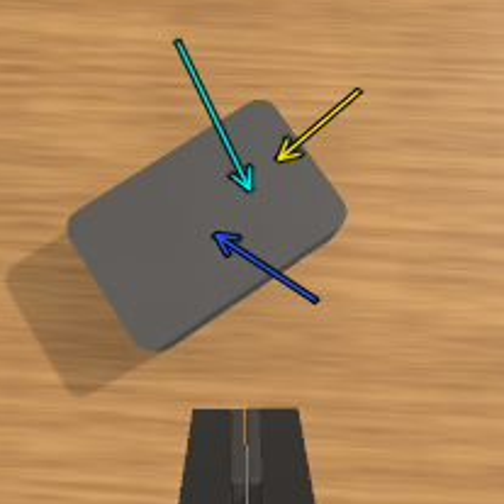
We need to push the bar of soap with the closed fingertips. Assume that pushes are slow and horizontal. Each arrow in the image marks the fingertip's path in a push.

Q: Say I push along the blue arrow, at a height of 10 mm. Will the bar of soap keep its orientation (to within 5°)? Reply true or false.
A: true
